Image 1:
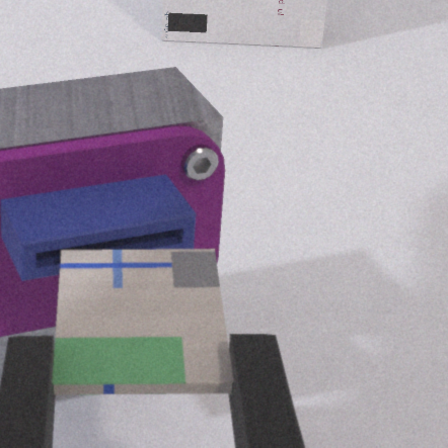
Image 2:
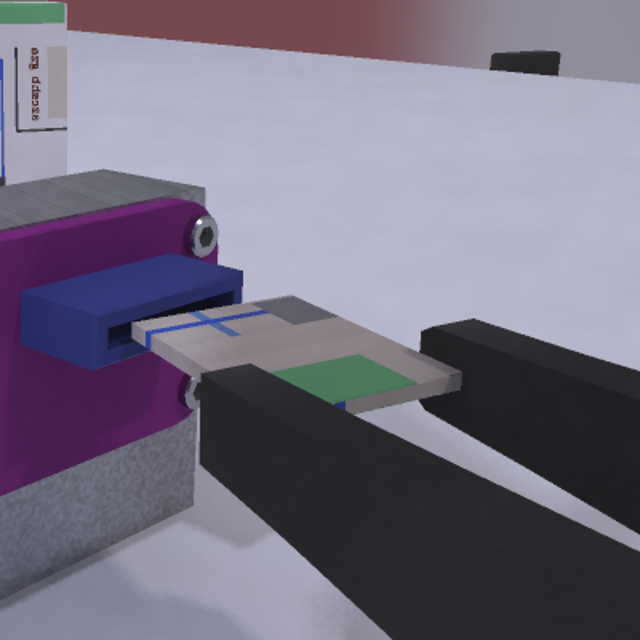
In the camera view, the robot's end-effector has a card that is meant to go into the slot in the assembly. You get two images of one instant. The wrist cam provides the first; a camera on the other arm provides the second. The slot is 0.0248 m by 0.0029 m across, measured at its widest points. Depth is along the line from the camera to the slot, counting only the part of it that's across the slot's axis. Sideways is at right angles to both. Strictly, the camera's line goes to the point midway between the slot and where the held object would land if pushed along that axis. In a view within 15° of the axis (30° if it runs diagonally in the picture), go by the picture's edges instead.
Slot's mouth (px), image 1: (110, 248)
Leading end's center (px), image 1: (137, 254)
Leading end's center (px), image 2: (213, 315)
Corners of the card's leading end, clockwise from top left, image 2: (131, 322), (290, 294), (289, 309), (131, 337)
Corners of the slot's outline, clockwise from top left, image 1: (35, 253), (183, 228), (182, 243), (36, 268)
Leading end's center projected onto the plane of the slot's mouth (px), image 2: (190, 308)
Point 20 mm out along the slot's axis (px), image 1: (155, 320)
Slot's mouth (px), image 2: (174, 318)
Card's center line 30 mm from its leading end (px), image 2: (362, 395)
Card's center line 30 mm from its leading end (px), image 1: (142, 379)
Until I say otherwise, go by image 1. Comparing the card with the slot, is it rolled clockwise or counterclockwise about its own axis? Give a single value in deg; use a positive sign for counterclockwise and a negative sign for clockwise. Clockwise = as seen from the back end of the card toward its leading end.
1.9
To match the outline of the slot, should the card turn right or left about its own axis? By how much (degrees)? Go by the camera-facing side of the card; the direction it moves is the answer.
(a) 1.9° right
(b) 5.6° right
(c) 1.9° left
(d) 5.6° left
a
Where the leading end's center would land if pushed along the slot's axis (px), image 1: (129, 241)
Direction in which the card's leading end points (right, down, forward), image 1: [0.01, -0.48, 0.88]
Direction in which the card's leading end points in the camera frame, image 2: [-0.41, -0.27, 0.87]
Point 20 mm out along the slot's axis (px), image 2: (301, 356)
